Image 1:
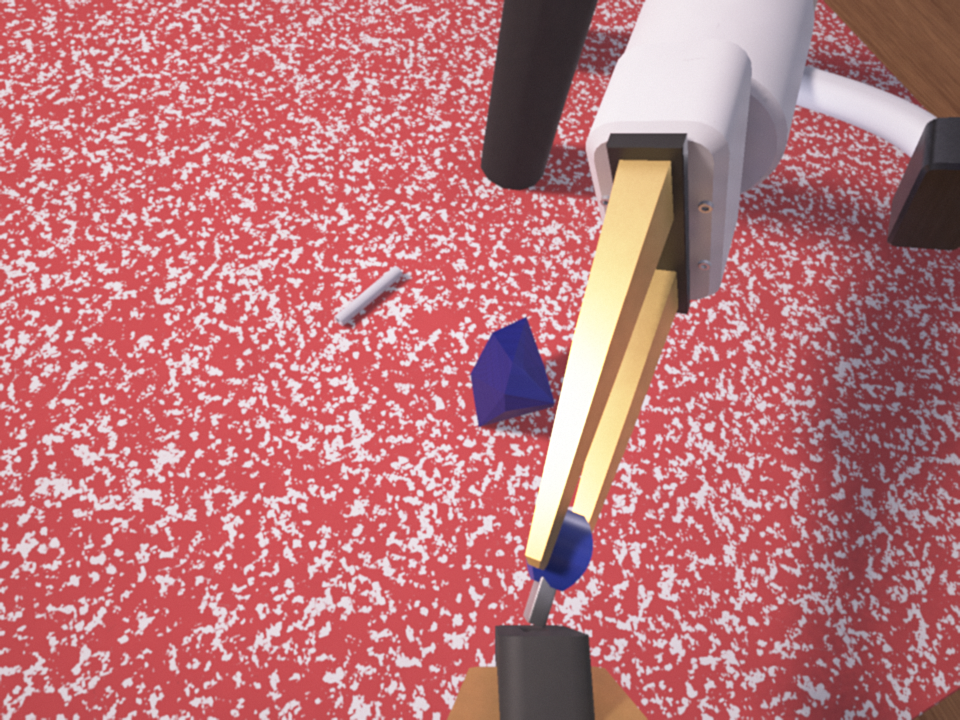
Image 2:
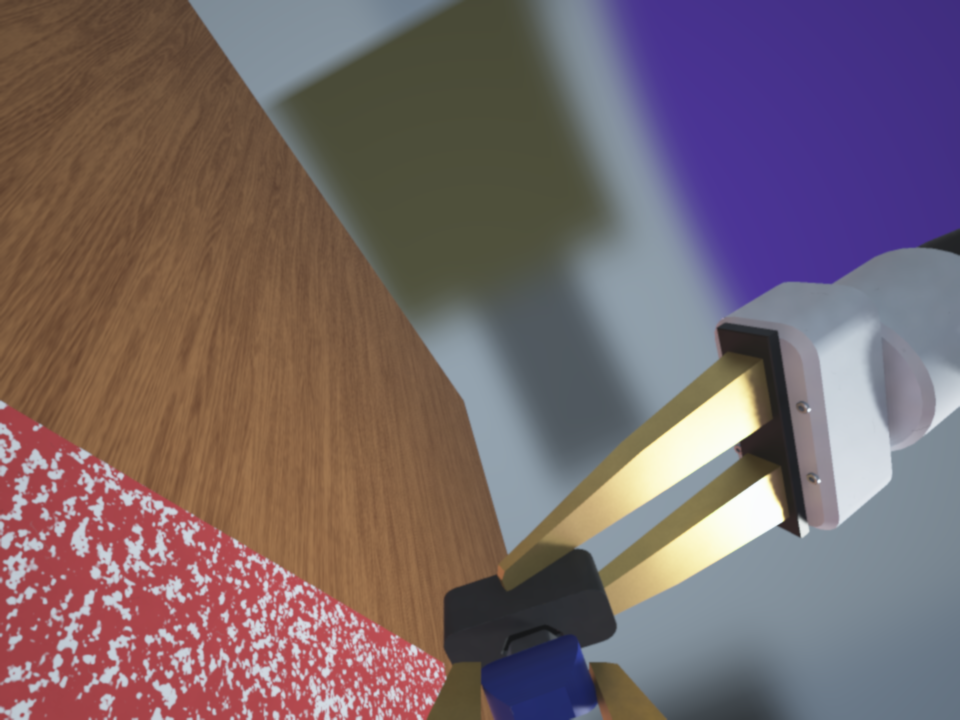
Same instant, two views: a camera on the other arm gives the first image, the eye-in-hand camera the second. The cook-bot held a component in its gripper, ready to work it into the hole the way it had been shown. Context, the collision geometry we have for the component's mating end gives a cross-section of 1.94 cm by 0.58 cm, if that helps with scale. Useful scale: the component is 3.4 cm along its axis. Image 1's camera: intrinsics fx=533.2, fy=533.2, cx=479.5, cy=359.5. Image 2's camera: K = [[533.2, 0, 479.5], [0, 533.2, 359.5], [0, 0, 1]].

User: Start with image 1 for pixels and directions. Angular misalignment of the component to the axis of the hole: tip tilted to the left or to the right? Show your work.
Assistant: Tip at (533, 622)
30 mm back along its center line: (564, 524)
If it were straight, that would be at (530, 518)
The difference has a component of 34.1 px to the right
At about 3.16 px/mm, that's 34.1 / 3.16 = 10.8 mm
Its tail end leans asin(10.8 / 30) = 21° that way, so its tip points to the left
Answer: Left

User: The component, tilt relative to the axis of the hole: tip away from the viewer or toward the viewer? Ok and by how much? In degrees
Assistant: 2° away

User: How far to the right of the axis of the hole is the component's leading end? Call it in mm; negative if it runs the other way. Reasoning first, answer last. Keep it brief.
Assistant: Tip at (533, 622), hole at (534, 629)
Gap along the axis ≈ 1.9 mm
Pushed straight in, it lands at (534, 629)
Its miss has a component of 0.1 px to the left
Scale that way ≈ 3.39 px/mm
Offset = 0.1 / 3.39 = 0.0 mm
Answer: 0.0
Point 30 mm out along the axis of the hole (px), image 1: (530, 524)
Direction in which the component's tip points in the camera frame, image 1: [-0.35, 0.88, -0.32]
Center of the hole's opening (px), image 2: (530, 638)
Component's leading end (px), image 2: (531, 643)
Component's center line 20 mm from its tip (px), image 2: (537, 680)
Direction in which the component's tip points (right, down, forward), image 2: [0.00, 0.00, 1.00]
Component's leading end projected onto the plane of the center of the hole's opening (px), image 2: (530, 638)
